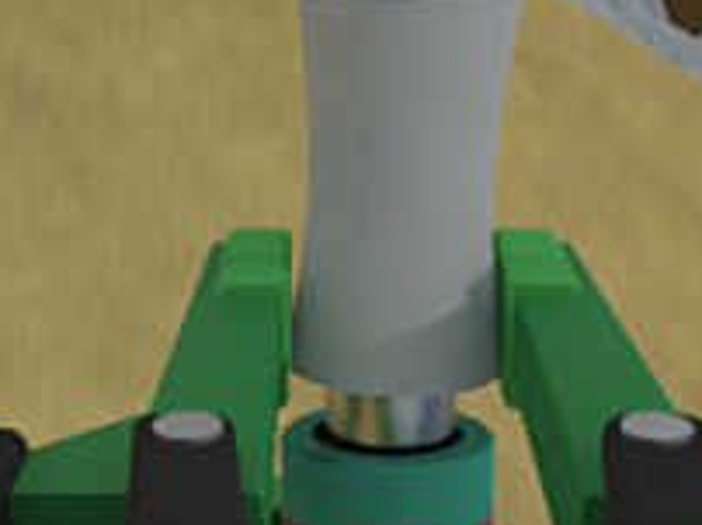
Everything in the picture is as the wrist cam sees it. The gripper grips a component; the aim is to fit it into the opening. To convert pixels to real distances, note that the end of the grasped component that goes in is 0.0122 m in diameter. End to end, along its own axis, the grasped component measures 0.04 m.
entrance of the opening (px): [387, 432]
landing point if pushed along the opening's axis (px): [389, 442]

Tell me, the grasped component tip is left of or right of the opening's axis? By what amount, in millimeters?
0.2 mm right

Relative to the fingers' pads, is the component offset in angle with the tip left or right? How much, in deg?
2° left

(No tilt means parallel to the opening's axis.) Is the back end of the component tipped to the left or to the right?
right

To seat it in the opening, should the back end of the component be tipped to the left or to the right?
left
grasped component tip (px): [389, 426]

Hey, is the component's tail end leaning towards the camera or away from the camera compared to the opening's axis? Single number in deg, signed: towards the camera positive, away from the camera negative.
2
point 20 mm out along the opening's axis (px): [389, 225]
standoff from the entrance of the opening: 1.6 mm
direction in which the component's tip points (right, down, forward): [-0.03, 0.97, 0.24]

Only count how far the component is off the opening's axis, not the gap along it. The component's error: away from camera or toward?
Toward the camera.

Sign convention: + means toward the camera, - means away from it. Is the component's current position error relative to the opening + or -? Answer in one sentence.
The error is +.
